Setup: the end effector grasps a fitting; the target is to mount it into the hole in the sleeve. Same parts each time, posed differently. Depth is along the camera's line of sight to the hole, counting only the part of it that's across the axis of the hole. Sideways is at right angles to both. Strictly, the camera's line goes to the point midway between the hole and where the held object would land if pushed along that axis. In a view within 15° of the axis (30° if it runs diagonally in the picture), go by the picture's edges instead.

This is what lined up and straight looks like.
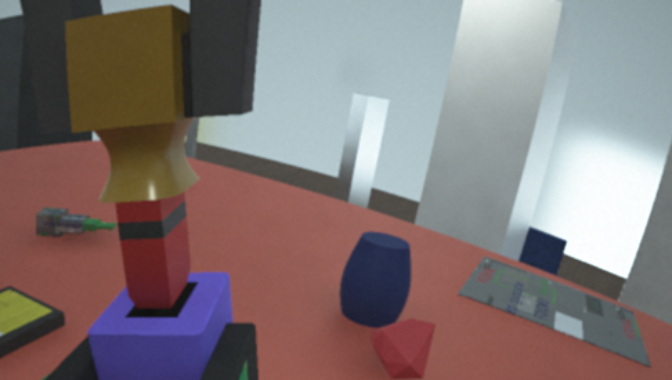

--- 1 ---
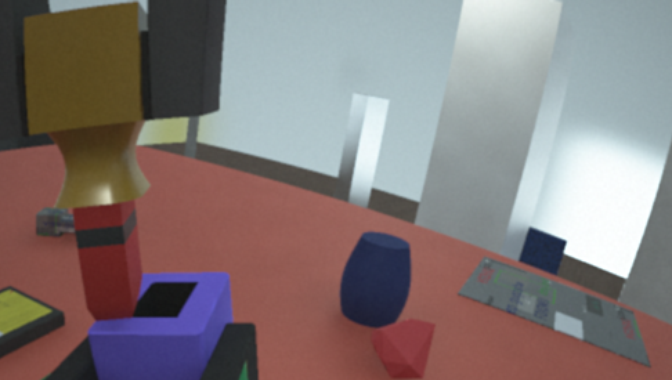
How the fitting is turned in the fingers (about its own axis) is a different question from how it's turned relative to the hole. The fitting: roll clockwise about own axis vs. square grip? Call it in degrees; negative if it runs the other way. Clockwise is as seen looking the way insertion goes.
-13
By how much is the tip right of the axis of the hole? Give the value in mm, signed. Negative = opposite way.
-9.2
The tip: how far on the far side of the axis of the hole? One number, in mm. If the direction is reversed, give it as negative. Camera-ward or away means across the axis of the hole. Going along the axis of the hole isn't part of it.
-3.5
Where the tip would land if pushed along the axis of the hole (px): (119, 312)

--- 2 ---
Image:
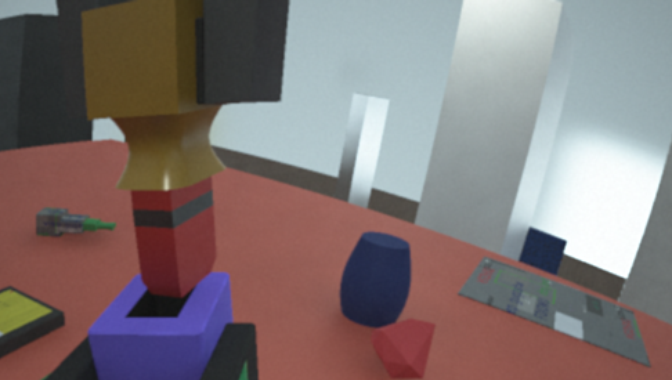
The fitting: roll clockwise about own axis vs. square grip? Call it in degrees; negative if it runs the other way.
0
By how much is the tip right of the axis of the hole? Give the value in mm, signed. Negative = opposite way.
4.2
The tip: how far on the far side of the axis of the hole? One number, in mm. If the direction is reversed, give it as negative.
0.7
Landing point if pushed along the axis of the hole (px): (183, 294)

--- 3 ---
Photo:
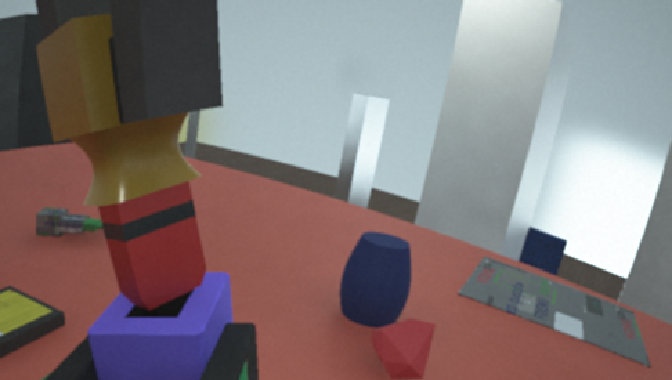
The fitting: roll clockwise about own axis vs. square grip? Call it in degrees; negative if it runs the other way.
0
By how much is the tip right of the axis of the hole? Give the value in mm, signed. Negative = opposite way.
0.8
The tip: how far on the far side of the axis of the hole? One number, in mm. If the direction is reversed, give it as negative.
-0.5
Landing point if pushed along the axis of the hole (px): (167, 298)

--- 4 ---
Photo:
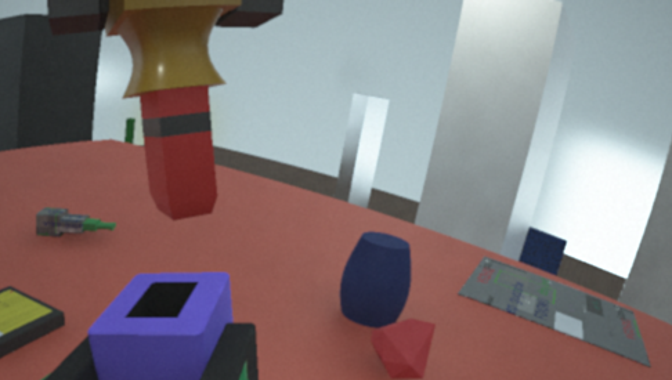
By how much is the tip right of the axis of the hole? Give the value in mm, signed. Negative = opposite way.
5.6
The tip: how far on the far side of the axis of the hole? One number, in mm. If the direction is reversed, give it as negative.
-5.4
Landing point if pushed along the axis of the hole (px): (192, 305)

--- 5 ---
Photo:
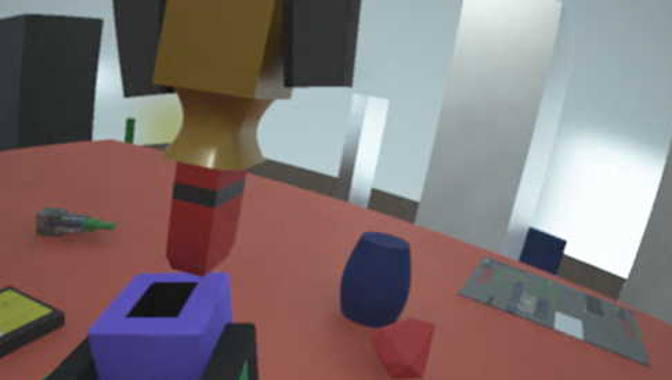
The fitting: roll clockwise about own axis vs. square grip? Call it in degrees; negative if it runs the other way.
0
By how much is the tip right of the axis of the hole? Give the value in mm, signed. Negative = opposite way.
8.3
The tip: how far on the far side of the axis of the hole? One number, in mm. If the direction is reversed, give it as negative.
1.9
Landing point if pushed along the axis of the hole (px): (202, 290)

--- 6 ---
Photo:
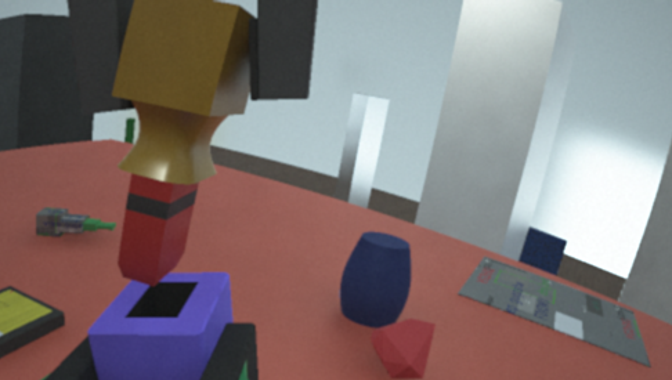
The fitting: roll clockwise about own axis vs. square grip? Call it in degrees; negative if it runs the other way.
5
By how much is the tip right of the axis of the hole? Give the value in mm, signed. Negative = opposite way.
-2.0
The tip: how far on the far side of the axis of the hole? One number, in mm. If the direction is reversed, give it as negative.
5.0
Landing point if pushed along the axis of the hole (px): (153, 291)

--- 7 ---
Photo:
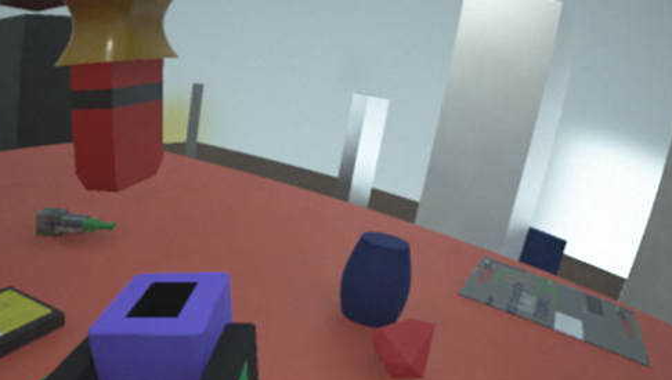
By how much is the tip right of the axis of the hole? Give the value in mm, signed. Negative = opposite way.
-5.3
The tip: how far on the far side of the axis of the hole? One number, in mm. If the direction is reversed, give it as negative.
-3.2
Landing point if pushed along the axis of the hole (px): (138, 308)
